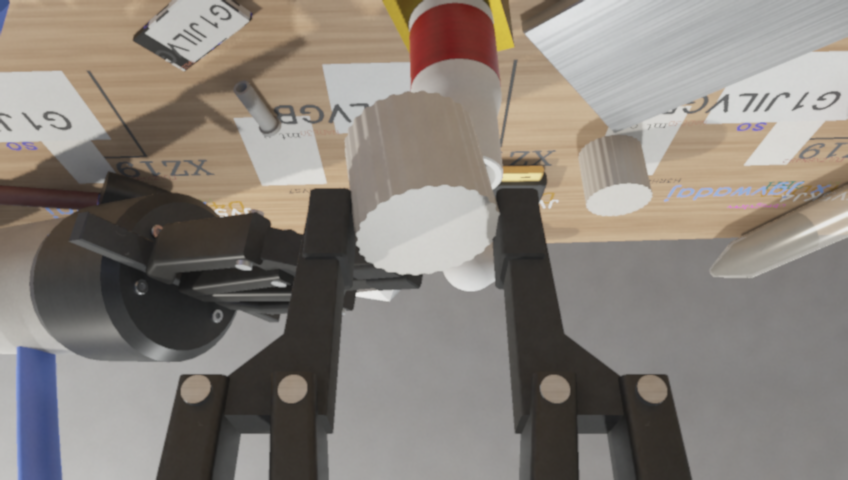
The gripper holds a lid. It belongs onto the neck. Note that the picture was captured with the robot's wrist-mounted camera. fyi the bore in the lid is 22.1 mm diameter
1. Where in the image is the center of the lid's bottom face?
(410, 141)
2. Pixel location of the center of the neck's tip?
(461, 178)
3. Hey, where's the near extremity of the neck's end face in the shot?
(461, 156)
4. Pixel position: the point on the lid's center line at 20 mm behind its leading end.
(425, 215)
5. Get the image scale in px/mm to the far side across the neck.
2.2
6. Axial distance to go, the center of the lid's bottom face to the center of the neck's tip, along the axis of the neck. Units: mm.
4 mm
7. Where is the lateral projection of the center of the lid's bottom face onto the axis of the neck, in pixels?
(462, 194)
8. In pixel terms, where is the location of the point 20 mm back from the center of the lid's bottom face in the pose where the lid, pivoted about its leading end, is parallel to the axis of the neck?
(412, 225)
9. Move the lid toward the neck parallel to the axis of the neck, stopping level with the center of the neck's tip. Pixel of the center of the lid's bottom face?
(409, 124)
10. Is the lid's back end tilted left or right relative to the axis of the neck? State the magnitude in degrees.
Right, 7.8 deg
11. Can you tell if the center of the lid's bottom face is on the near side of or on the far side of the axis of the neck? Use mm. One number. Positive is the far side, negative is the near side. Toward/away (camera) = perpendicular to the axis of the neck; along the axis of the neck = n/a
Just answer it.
-23
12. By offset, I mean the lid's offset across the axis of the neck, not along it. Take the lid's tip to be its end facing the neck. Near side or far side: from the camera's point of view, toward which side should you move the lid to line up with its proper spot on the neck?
Far side
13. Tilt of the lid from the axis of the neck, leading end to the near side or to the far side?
Far side
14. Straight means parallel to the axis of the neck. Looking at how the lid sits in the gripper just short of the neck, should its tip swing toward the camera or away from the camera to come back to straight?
Its tip should swing 8.8° toward the camera.
